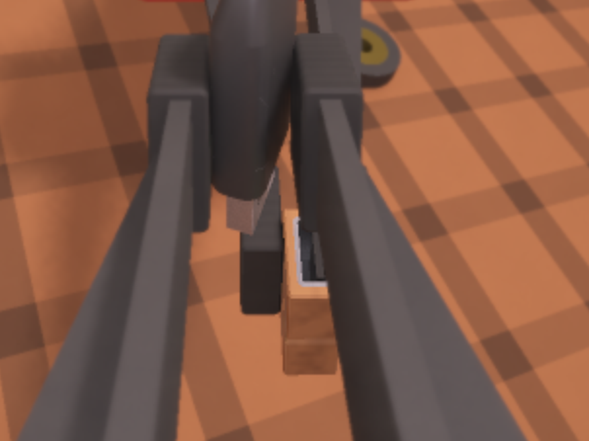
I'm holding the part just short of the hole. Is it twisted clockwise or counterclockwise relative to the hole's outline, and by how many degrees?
Clockwise, 19 degrees.

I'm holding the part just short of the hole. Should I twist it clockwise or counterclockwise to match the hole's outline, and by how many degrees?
Counterclockwise, 19 degrees.

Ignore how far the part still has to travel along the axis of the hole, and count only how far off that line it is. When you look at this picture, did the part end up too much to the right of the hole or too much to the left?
left

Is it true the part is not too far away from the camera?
Yes

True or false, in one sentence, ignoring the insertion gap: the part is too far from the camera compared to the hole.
False, it is not too far from the camera.

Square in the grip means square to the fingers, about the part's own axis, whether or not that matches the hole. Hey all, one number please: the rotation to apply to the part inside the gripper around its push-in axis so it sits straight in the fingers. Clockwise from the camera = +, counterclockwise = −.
-19°

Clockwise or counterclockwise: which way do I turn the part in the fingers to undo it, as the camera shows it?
counterclockwise
